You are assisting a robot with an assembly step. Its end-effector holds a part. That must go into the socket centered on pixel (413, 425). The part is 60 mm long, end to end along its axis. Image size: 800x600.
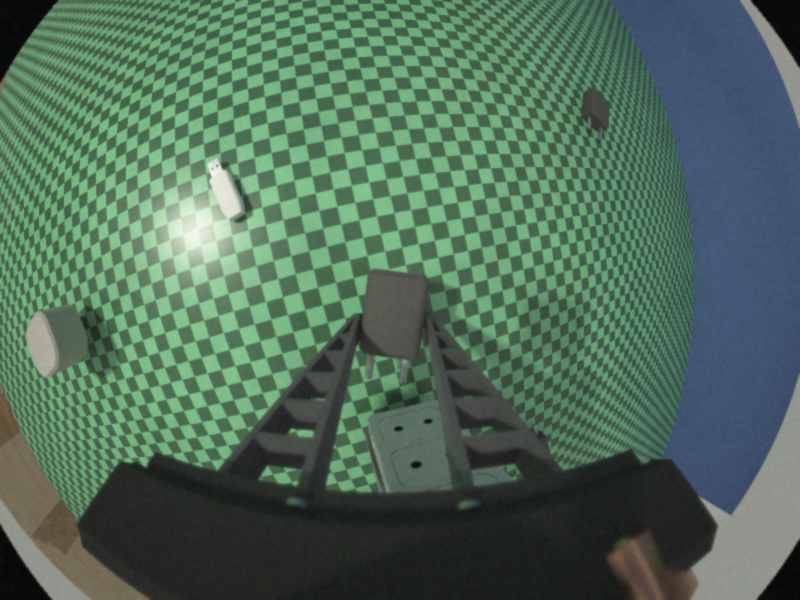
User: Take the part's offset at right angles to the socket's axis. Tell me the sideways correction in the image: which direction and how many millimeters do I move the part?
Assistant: Right, 12.6 mm
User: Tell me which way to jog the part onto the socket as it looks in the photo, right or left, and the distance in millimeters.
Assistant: Right, 12.6 millimeters
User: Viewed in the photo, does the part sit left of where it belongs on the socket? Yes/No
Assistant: Yes
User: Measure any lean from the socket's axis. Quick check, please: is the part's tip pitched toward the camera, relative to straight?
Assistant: Yes
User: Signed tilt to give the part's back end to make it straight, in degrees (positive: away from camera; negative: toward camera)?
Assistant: -2.4°
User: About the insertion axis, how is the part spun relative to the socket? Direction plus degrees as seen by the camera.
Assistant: CW 15.1°
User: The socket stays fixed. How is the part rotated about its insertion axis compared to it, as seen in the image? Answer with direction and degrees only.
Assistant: clockwise 15.1 degrees
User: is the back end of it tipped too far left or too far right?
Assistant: right
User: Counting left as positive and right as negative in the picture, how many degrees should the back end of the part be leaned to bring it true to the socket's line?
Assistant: 14.8°
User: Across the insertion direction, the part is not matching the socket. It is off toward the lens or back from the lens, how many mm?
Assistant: Toward the lens, 2.7 mm.
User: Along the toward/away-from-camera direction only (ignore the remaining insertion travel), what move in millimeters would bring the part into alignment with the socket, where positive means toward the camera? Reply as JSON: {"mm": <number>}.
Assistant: {"mm": -2.7}
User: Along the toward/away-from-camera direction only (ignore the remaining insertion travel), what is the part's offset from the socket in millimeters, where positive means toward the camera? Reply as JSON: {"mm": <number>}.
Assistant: {"mm": 2.7}
